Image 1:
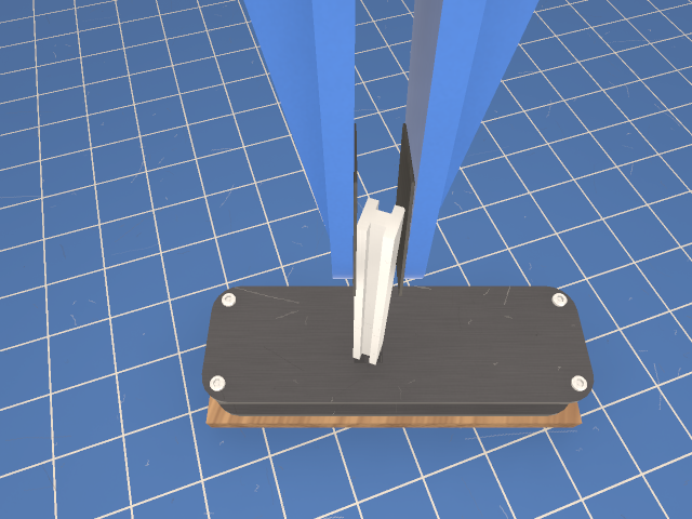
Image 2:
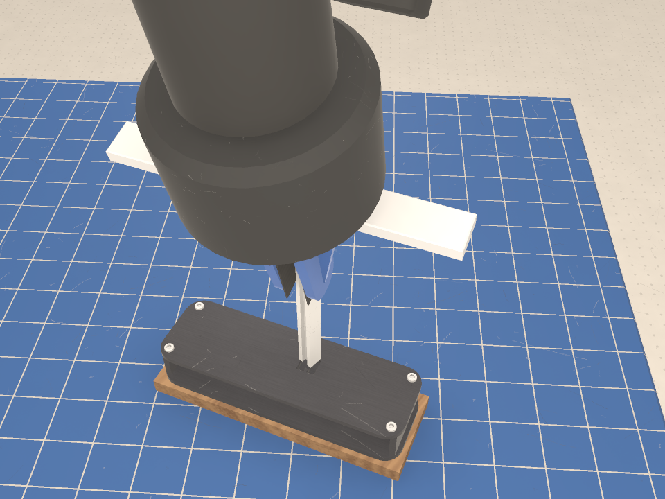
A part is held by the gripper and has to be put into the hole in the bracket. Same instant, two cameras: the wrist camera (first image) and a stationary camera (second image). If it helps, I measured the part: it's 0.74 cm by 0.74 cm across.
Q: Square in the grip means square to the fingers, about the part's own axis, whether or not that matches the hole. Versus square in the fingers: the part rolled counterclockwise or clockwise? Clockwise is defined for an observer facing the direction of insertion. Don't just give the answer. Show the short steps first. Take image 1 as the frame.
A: Across its tip, its midline runs from [356, 346] to [379, 354]
Square in the fingers, that would run from [356, 350] to [379, 350]
So it's rolled about 19° clockwise
Answer: clockwise
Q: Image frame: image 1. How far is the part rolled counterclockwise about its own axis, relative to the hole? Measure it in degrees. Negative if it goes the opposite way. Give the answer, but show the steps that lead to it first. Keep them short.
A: Across its tip, its midline runs from [356, 346] to [379, 354]
Matched to the hole, that would run from [356, 350] to [379, 350]
So it's rolled about 19° clockwise
Answer: -19
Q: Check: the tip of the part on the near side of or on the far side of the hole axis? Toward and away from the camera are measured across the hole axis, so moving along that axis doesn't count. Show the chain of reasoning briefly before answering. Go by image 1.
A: Image 1: tip at [367, 350], hole at [368, 349]
Image 2: tip at [310, 358], hole at [308, 364]
Let g be the gap along the axis, d the offset away from image 1's camera, and s the offset to the right in image 1
s ≈ 0.0 mm
In image 1 it looks -0.4 mm out along the axis: 0.33 g + 0.94 d = -0.4
In image 2 it looks 2.6 mm out along the axis: 0.6 g - 0.68 d + 0.42 s = 2.6
Solving: g = 2.8 mm, d = -1.4 mm
Answer: near side
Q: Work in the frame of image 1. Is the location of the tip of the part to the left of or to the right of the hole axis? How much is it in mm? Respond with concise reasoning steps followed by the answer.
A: Tip at [367, 350], hole at [368, 349]
Gap along the axis ≈ 2.8 mm
Pushed straight in, it lands at [367, 353]
Its miss has a component of 0.1 px left
Scale that way ≈ 3.12 px/mm
Offset = 0.1 / 3.12 = 0.0 mm
Answer: 0.0 mm
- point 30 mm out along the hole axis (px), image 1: [371, 311]
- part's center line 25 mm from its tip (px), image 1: [370, 319]
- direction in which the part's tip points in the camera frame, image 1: [0.00, 0.50, 0.87]
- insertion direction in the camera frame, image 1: [0.00, 0.50, 0.87]
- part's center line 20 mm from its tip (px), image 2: [309, 331]
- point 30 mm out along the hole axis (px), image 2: [307, 323]
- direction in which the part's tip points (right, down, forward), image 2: [0.00, 0.71, 0.70]
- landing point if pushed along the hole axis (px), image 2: [310, 362]
